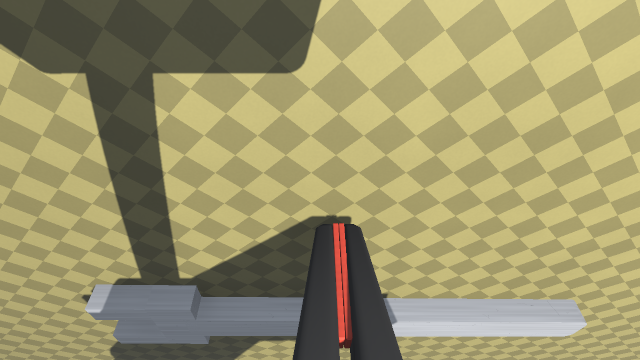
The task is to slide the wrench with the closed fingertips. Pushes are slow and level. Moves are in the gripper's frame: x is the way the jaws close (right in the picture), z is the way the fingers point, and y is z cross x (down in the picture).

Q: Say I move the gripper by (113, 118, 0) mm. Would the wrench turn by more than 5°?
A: Yes

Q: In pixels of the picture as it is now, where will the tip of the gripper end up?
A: (505, 339)

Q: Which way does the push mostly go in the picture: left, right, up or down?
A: right

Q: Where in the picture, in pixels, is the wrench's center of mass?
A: (326, 317)

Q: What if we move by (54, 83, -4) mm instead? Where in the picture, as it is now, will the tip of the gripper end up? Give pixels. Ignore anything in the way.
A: (429, 324)

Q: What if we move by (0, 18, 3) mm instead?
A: (334, 248)

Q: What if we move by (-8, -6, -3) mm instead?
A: (317, 225)

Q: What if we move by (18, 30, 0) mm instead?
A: (375, 269)
